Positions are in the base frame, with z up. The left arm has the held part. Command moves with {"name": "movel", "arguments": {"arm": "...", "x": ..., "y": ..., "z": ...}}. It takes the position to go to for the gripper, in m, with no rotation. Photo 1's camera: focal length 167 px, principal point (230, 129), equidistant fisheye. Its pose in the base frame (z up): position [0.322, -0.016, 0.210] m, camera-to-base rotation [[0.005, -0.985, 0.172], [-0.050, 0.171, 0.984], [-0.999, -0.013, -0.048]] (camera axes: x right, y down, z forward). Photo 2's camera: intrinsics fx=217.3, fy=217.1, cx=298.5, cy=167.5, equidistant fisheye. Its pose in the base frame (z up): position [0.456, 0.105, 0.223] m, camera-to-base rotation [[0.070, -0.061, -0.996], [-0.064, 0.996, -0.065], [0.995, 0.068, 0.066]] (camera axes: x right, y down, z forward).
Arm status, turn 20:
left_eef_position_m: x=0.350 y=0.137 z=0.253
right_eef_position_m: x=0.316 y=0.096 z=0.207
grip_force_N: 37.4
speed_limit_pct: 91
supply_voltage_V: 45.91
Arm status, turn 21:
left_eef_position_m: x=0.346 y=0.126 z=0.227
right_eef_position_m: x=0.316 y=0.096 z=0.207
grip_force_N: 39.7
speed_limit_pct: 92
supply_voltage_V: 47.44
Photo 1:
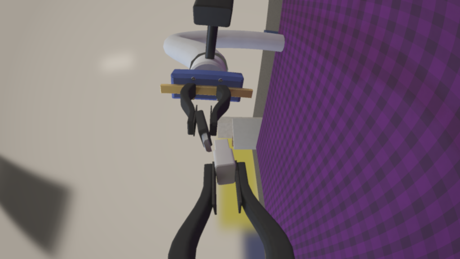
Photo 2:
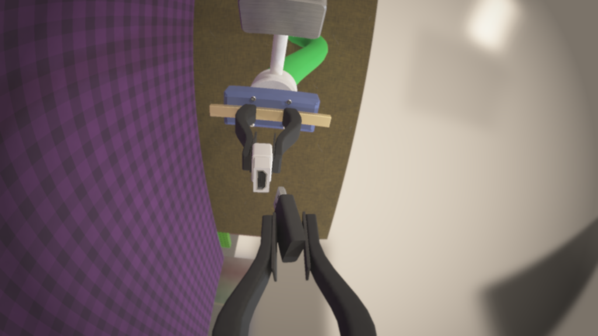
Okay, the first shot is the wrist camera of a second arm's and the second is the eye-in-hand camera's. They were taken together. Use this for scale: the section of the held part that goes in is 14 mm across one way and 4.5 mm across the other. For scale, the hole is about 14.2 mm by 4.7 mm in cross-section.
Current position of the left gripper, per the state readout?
x=0.346 y=0.126 z=0.227
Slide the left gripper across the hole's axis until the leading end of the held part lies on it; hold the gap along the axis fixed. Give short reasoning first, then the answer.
Now at x=0.346 y=0.126 z=0.227
Move by x=0.004 y=-0.002 z=-0.010
x: 0.346 + 0.004 = 0.350
y: 0.126 - 0.002 = 0.124
z: 0.227 - 0.010 = 0.217
=> {"name": "movel", "arguments": {"arm": "left", "x": 0.350, "y": 0.124, "z": 0.217}}
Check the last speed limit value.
92%
